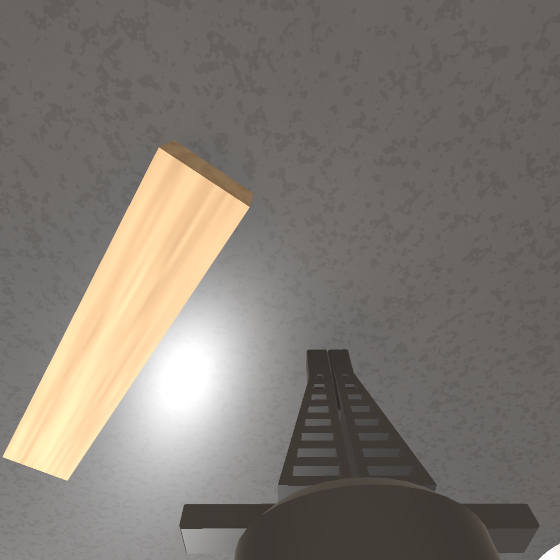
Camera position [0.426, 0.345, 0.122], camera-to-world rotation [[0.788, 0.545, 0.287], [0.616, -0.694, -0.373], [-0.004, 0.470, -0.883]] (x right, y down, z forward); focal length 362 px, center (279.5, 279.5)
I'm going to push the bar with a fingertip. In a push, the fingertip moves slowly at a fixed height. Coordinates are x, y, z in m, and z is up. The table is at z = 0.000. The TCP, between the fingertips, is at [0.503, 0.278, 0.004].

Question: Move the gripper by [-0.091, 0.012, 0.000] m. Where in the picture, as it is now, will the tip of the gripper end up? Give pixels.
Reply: [145, 204]

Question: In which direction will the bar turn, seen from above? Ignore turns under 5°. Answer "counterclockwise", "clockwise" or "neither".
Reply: counterclockwise
